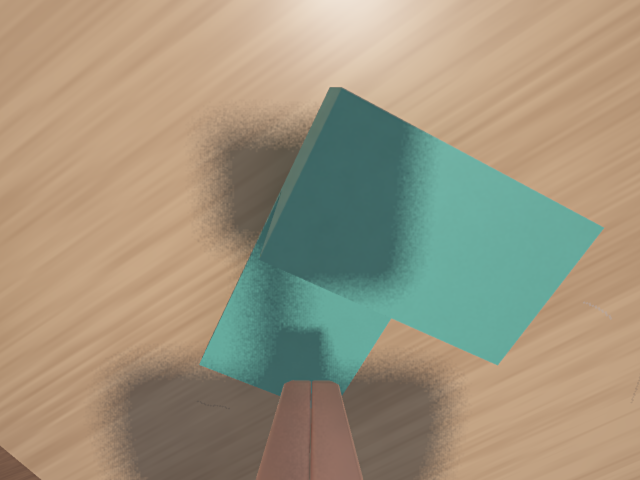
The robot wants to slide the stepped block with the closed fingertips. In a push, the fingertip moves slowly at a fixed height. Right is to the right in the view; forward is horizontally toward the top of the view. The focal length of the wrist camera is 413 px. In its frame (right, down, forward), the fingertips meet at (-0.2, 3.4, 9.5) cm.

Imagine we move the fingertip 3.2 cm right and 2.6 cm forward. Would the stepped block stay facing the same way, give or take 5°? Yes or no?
No

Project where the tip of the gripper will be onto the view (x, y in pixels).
(465, 286)
